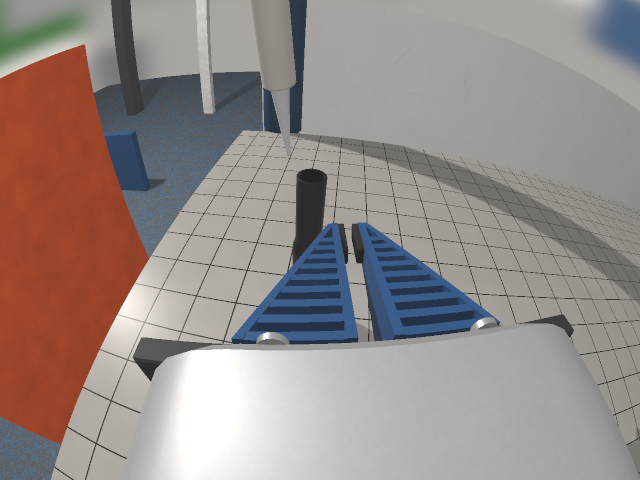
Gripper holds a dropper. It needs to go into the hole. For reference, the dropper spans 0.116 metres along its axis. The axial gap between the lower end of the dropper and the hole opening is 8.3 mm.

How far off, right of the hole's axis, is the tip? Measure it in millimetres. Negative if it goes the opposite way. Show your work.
Tip at (288, 155), hole at (311, 175)
Gap along the axis ≈ 8.3 mm
Pushed straight in, it lands at (288, 169)
Its miss has a component of 23.4 px left
Scale that way ≈ 1.91 px/mm
Offset = 23.4 / 1.91 = 12.3 mm
So: -12.3
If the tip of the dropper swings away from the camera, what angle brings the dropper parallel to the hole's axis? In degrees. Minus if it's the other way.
-10
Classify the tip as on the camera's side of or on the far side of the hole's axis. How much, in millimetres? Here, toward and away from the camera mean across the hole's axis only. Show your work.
Tip at (288, 155), hole at (311, 175)
Gap along the axis ≈ 8.3 mm
Pushed straight in, it lands at (288, 169)
Its miss has a component of 5.7 px away from the camera
Scale that way ≈ 0.94 px/mm
Offset = 5.7 / 0.94 = 6.1 mm
So: far side, 6.1 mm
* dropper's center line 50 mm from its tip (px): (276, 64)
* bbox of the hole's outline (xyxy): [299, 169, 324, 182]
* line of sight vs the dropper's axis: 54 degrees
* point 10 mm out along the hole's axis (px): (312, 158)
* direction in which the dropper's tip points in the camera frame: [0.04, 0.60, 0.80]
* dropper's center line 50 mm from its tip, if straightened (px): (290, 59)
